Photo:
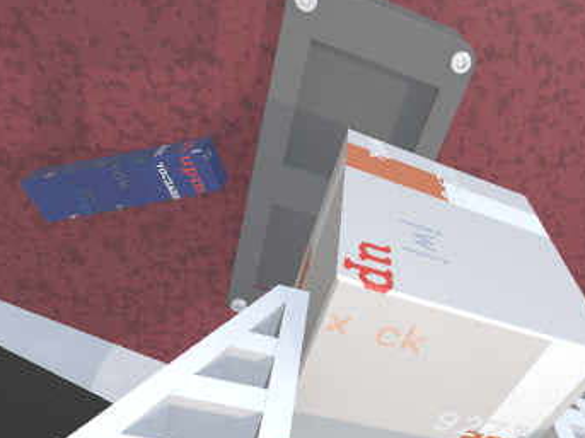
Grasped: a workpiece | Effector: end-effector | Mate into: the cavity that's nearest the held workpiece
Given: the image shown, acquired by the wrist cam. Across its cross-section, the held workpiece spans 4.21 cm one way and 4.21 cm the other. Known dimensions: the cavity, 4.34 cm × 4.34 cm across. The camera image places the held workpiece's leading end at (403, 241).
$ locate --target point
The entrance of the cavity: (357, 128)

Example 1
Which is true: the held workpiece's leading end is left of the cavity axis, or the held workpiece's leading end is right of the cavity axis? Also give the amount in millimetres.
right, 11.5 mm
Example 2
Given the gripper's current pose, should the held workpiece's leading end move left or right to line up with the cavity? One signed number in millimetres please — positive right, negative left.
-11.5
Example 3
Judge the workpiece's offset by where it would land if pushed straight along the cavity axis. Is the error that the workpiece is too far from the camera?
Yes
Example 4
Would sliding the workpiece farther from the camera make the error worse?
Yes
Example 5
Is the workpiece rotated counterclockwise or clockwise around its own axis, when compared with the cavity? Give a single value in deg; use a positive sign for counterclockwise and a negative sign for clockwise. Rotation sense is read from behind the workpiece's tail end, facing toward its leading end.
-1.9
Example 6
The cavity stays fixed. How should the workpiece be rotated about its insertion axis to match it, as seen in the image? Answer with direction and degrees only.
counterclockwise 1.9 degrees
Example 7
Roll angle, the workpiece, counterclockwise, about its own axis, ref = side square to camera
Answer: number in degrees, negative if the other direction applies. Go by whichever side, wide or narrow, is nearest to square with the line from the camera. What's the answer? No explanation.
-28.7
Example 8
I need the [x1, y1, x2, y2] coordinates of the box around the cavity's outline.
[281, 37, 440, 201]
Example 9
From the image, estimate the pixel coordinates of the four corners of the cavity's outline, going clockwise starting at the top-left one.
(310, 37), (440, 88), (395, 201), (281, 165)
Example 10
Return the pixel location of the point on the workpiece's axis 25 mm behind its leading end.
(412, 308)
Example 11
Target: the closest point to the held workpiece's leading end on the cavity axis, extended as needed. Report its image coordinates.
(354, 226)
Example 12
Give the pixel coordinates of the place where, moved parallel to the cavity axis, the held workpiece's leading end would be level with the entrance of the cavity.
(391, 141)
